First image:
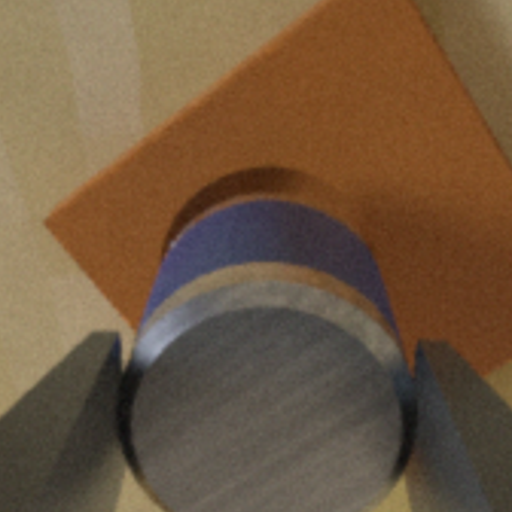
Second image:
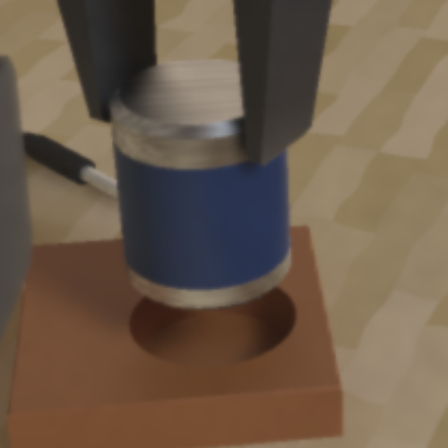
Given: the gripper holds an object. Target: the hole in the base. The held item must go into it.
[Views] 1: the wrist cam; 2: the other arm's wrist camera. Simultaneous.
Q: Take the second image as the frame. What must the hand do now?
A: It's lined up and straight, so push it straight in.
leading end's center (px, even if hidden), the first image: (269, 302)
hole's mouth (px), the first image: (268, 276)
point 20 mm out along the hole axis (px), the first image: (267, 324)
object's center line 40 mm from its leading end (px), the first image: (266, 433)
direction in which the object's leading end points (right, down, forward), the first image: [0.02, -0.46, 0.89]
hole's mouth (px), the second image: (213, 317)
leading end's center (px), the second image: (209, 270)
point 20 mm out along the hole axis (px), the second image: (207, 233)
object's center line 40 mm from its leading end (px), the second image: (197, 90)
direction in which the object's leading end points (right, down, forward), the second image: [0.00, 0.87, 0.48]
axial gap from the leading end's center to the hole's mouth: 11.3 mm
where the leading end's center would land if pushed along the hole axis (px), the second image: (212, 317)
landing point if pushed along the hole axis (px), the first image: (269, 276)
